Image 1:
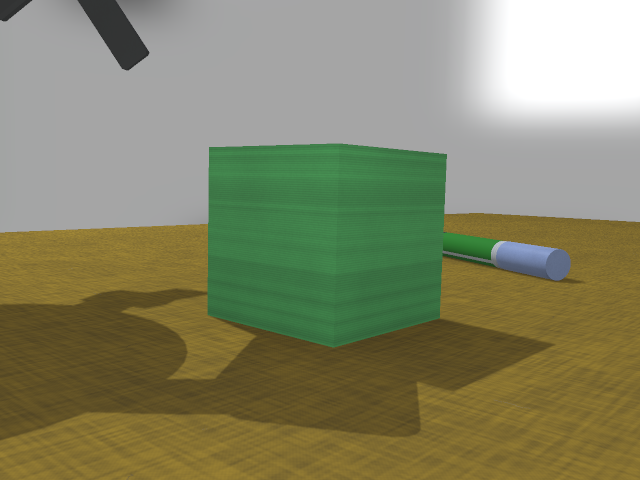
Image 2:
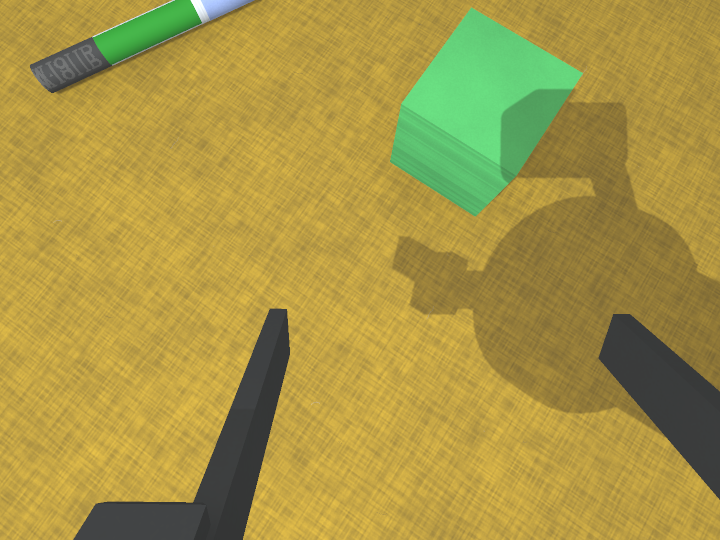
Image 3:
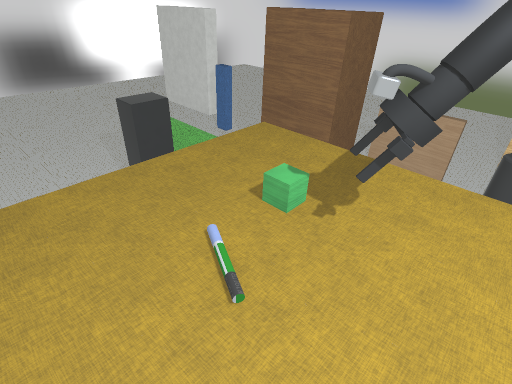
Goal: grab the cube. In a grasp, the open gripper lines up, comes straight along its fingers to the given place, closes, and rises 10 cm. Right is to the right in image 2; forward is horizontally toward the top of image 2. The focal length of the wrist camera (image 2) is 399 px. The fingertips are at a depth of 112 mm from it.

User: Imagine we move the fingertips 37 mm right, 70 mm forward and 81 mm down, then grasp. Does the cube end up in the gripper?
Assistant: No.

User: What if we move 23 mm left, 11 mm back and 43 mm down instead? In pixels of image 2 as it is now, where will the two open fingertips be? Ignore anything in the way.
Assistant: (246, 362) and (478, 365)

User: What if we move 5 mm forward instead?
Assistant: (289, 311) and (601, 316)
